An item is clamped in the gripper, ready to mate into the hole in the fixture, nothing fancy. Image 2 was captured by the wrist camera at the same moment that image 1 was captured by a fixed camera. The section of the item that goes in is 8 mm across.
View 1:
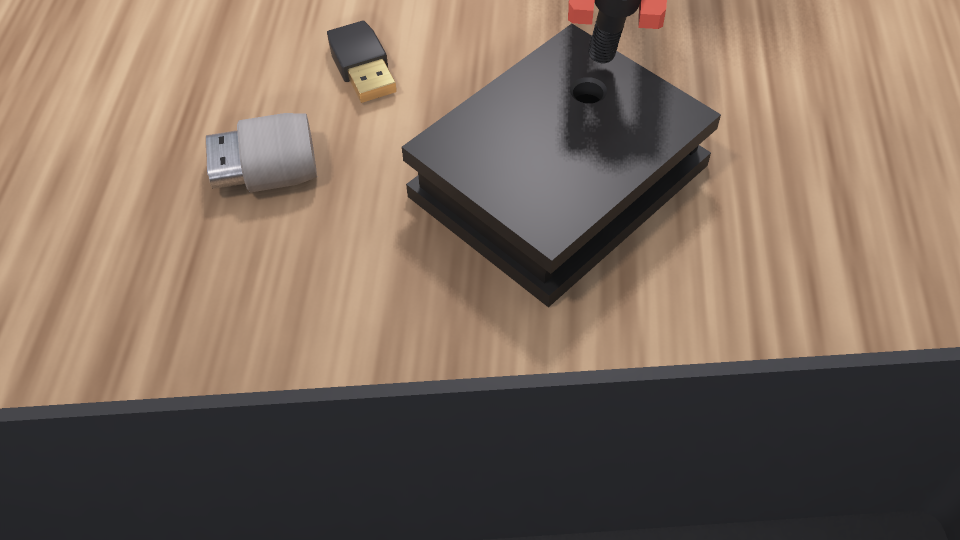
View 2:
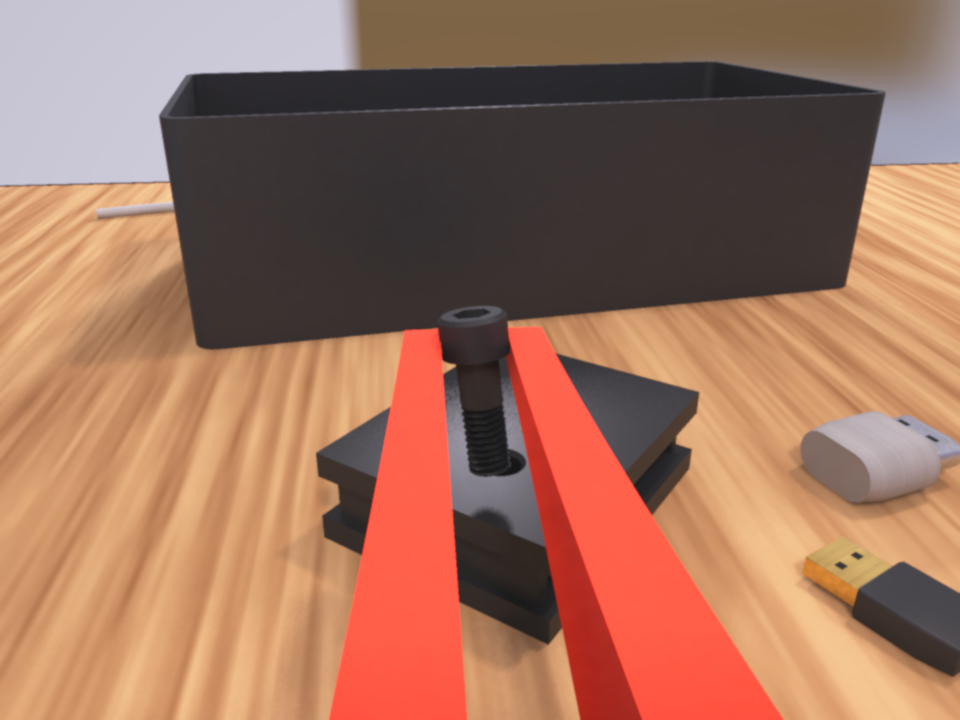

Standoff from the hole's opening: 5 mm

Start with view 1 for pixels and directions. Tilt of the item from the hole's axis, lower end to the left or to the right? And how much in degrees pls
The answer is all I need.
Left, 6 degrees

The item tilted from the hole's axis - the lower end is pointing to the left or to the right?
Left
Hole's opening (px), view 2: (499, 461)
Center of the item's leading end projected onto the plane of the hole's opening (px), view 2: (489, 491)
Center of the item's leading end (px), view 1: (601, 53)
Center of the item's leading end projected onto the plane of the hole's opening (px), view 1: (600, 66)
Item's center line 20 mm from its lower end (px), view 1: (614, 5)

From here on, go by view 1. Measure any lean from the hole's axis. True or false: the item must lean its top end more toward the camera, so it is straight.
False
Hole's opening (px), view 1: (588, 90)
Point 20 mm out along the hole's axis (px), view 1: (593, 35)
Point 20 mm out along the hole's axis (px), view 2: (500, 372)

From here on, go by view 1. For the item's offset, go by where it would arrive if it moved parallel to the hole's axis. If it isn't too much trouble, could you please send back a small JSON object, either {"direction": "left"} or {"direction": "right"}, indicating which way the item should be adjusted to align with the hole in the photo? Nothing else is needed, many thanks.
{"direction": "left"}

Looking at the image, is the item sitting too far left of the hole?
No
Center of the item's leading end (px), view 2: (489, 468)
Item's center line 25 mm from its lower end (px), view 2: (474, 339)

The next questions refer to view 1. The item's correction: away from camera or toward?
Toward the camera.
